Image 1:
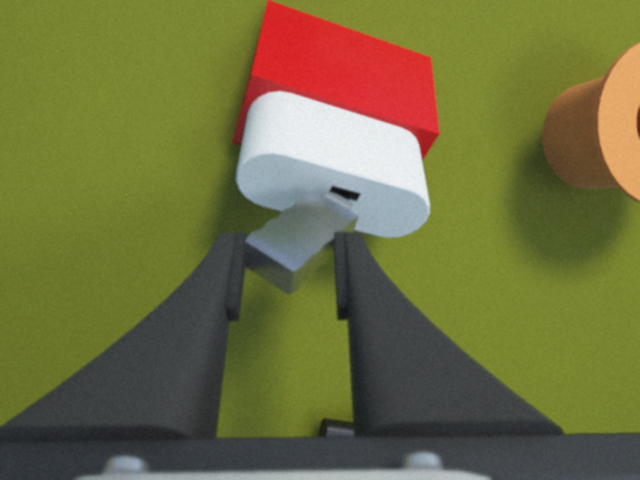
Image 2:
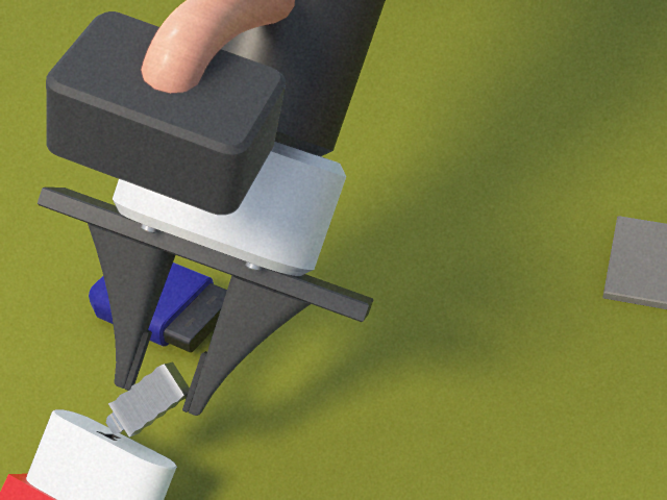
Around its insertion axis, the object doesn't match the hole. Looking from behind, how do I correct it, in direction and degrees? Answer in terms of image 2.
Clockwise by 11°
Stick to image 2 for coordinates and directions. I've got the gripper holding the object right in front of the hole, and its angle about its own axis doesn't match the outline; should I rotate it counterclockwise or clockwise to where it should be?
Rotate it 11° clockwise.
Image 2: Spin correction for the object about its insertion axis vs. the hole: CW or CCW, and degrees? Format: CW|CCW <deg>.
CW 11
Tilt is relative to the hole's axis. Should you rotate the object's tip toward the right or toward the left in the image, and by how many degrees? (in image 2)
Toward the right, 28°
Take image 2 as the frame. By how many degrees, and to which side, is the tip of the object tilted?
28° to the left
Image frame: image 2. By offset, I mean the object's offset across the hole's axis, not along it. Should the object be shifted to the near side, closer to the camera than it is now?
No
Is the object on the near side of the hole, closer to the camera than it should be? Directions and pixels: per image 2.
Yes
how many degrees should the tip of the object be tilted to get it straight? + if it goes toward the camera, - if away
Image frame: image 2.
+21°
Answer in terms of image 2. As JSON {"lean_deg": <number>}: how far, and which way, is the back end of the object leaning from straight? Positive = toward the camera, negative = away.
{"lean_deg": 21}
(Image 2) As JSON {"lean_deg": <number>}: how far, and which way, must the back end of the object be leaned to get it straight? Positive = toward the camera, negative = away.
{"lean_deg": -21}
